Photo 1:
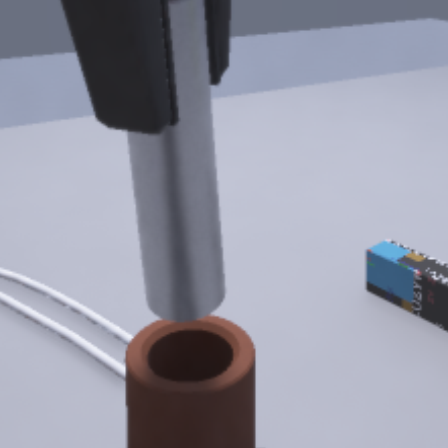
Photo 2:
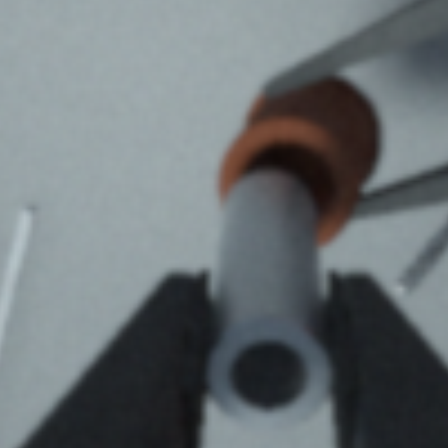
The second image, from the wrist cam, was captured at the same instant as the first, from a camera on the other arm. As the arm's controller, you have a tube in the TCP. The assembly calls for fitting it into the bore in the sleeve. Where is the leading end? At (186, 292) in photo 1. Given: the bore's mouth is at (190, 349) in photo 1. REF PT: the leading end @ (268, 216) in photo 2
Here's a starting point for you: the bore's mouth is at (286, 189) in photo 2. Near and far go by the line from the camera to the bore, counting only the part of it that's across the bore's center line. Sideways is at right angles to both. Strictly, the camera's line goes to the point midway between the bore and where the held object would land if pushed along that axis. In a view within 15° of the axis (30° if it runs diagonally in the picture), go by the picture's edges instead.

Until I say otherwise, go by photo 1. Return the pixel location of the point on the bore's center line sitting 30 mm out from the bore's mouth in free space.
(188, 190)
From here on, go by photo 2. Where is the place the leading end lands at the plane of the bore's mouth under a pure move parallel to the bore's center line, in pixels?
(279, 197)
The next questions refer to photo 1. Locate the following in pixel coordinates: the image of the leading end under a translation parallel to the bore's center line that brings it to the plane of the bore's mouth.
(186, 343)
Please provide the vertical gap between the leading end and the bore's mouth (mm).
9.8 mm
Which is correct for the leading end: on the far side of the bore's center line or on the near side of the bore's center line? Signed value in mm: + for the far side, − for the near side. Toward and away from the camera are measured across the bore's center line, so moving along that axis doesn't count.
1.8
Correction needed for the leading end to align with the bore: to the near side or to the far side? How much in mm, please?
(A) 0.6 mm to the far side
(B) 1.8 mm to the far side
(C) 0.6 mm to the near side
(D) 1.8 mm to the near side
D
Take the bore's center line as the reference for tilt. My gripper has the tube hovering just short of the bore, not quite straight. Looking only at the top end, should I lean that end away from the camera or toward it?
Away from the camera.
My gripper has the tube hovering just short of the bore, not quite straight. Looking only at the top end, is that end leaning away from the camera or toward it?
Toward the camera.
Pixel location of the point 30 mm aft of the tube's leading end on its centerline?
(171, 144)
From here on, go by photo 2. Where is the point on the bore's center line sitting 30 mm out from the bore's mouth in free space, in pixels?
(253, 252)
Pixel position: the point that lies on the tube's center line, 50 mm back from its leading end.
(268, 350)
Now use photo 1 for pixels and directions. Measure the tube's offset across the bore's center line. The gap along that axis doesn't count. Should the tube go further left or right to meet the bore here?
right
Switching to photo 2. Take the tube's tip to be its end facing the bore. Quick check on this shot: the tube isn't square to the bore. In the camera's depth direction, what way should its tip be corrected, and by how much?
Toward the camera, 5°
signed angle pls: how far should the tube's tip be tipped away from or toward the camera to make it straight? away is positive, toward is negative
-5°
